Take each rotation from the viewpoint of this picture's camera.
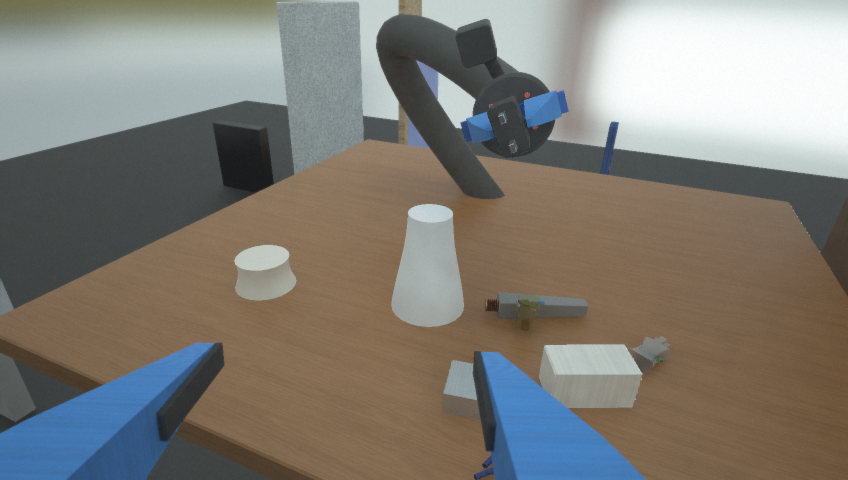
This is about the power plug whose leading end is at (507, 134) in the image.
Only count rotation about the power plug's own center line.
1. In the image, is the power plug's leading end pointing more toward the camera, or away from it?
Toward

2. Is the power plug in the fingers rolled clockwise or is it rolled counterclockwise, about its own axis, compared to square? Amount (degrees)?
5 degrees counterclockwise
